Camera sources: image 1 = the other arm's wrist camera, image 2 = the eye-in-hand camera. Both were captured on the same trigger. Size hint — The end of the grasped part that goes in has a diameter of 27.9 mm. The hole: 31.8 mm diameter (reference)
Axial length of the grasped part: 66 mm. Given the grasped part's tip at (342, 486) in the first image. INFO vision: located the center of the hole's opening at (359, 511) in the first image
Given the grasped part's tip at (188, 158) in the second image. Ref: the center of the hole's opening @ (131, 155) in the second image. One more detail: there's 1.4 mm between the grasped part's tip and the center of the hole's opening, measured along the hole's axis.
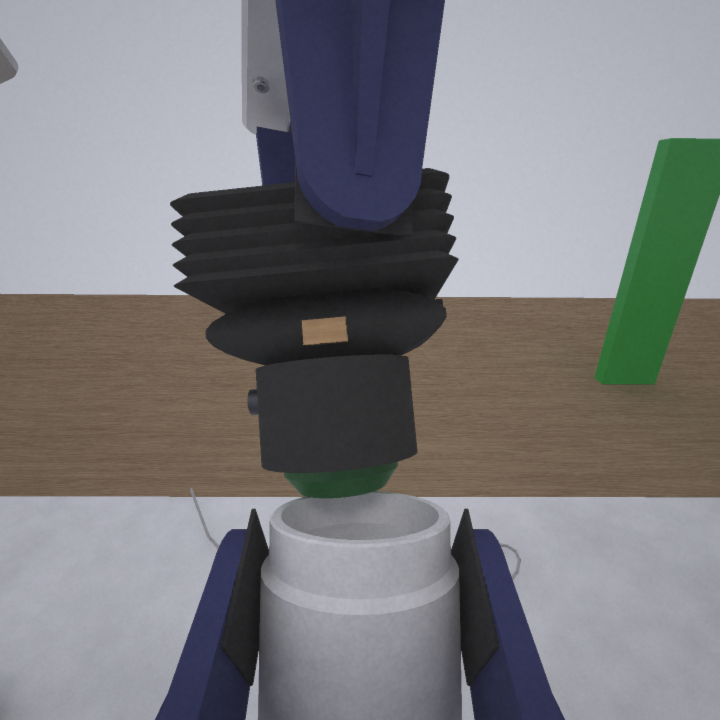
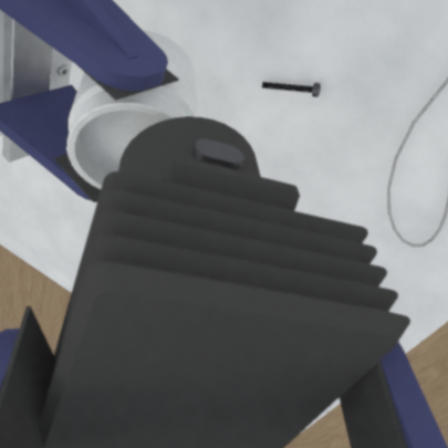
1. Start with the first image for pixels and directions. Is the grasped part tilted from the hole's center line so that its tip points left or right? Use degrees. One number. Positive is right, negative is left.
5
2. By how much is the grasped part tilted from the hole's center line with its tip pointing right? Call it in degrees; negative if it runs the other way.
5
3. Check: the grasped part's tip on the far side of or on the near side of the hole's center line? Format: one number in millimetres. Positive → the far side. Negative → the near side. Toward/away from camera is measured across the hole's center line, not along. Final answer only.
16
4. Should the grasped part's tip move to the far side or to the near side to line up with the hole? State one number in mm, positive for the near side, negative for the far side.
16
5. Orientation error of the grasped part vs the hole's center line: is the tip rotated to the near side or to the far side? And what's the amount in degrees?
0 degrees
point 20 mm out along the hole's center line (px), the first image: (359, 413)
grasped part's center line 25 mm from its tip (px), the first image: (334, 384)
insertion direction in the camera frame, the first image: [0.00, 1.00, -0.09]
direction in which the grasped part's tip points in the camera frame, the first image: [0.08, 0.99, -0.09]
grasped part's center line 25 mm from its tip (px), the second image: (190, 222)
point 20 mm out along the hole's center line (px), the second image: (123, 207)
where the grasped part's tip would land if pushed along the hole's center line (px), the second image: (188, 155)
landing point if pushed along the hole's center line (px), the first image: (342, 492)
